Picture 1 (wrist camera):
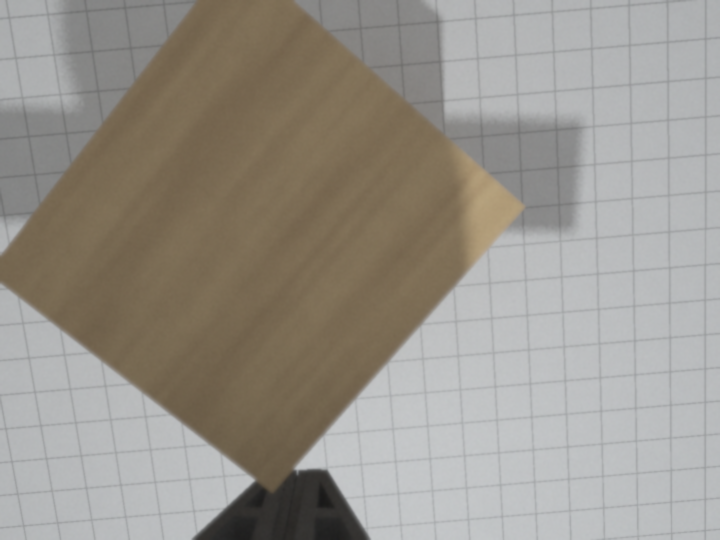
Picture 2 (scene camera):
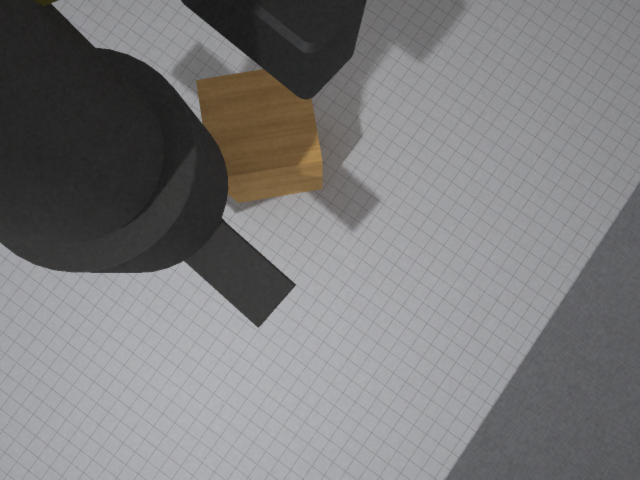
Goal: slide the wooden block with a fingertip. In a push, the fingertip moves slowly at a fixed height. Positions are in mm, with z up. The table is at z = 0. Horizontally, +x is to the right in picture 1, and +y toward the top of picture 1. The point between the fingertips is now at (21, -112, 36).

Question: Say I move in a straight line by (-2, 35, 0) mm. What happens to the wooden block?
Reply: It slides along with almost no turn.
